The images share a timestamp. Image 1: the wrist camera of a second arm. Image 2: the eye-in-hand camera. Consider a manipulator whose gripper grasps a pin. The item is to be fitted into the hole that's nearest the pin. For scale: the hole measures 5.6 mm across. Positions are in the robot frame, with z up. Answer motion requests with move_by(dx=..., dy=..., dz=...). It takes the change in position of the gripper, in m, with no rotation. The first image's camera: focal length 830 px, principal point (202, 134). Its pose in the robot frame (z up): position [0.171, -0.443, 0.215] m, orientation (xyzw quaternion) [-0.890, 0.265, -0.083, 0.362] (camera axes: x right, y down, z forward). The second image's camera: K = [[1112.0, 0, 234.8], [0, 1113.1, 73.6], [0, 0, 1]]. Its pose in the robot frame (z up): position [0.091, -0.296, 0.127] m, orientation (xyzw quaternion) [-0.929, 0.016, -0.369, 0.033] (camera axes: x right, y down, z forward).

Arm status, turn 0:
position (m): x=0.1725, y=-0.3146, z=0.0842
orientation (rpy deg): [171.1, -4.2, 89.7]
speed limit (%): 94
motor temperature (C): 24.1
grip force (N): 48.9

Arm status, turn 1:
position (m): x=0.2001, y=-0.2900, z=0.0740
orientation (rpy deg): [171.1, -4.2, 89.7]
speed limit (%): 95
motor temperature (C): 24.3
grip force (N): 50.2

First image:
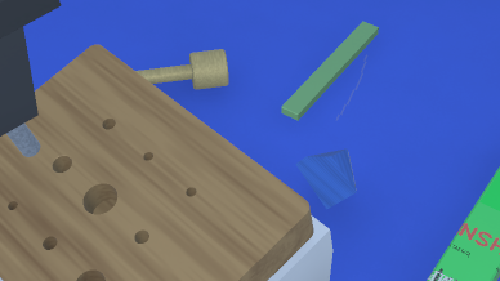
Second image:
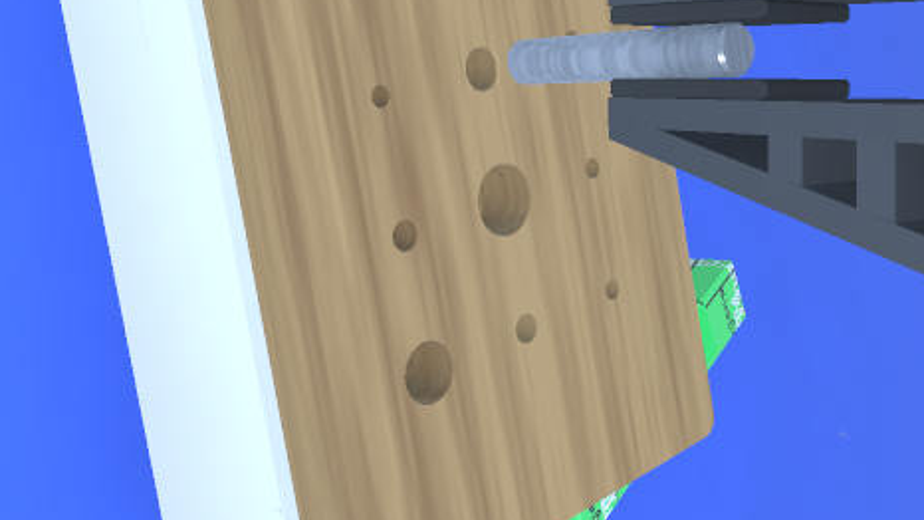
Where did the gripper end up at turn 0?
x=0.1725, y=-0.3146, z=0.0842
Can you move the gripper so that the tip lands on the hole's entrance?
move_by(dx=0.0070, dy=0.0000, dz=-0.0102)
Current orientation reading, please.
[171.1, -4.2, 89.7]
